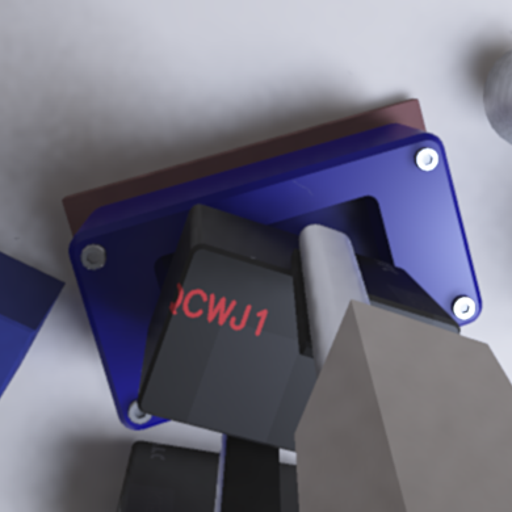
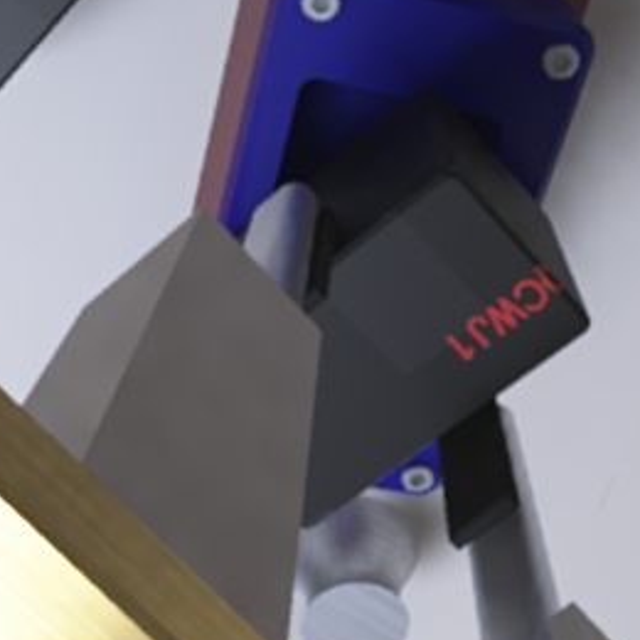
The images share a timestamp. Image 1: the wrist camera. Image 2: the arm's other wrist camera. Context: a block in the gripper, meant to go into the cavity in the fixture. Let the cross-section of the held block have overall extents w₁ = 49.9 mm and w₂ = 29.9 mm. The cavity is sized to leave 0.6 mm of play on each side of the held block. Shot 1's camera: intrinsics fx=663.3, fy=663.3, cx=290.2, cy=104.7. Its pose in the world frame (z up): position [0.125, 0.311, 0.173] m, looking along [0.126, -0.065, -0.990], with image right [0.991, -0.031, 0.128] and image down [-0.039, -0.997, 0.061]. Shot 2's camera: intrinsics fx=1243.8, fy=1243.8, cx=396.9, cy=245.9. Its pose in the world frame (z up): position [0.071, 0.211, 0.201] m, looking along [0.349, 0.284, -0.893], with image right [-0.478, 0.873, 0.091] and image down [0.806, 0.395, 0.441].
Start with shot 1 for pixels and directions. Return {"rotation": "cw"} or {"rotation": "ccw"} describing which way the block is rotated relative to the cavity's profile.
{"rotation": "cw"}
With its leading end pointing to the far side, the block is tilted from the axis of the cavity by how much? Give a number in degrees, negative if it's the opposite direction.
-1
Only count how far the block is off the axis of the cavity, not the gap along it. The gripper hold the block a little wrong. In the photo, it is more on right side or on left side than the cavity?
Left side
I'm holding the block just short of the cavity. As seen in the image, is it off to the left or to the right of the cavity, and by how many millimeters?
To the left, 1.4 mm
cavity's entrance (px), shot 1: (284, 291)
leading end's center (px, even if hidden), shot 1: (280, 301)
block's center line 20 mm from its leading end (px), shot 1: (295, 340)
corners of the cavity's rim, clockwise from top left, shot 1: (150, 259), (376, 192), (409, 322), (190, 392)
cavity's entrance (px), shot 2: (362, 252)
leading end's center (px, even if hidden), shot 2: (363, 255)
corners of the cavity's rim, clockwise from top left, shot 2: (302, 74), (508, 122), (414, 407), (226, 373)
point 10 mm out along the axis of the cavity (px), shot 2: (366, 283)
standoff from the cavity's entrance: 3.8 mm
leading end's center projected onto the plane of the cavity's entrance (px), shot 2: (361, 244)
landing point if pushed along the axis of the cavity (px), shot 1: (278, 295)
